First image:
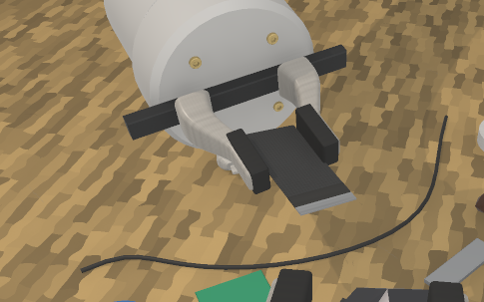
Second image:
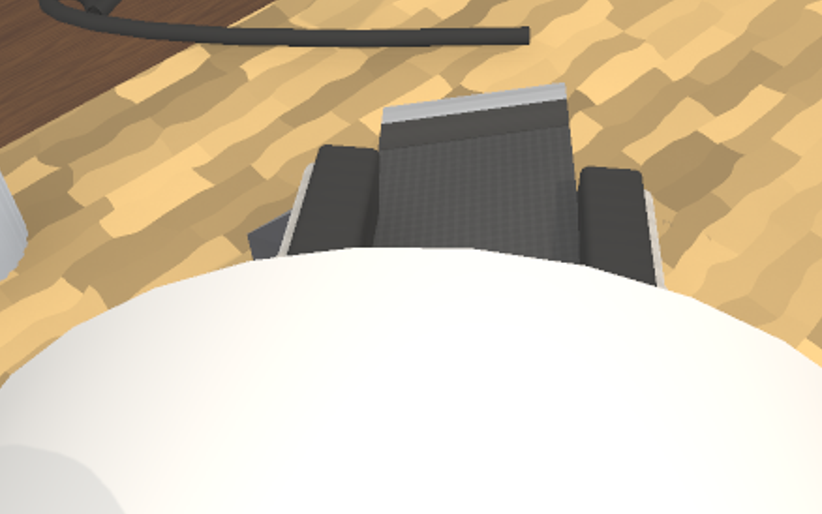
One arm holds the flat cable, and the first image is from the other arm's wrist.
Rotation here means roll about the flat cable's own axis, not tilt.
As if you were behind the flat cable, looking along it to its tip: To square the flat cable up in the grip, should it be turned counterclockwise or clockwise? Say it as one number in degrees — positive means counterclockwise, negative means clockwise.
-13
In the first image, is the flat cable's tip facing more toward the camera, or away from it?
Toward
